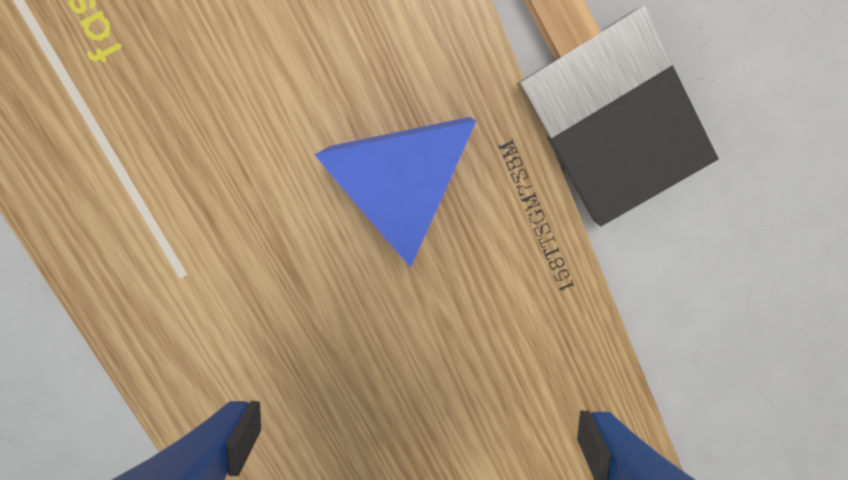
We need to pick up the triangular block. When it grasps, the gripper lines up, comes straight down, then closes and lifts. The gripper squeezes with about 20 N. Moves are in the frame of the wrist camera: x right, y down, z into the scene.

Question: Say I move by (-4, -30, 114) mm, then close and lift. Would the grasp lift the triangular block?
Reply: No.
